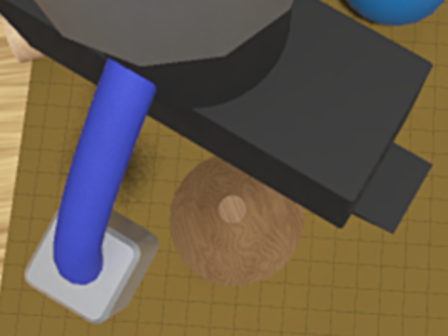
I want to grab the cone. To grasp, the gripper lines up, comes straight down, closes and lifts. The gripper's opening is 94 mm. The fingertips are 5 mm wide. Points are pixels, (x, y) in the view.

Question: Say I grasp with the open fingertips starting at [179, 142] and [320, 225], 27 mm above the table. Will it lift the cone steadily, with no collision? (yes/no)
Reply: no
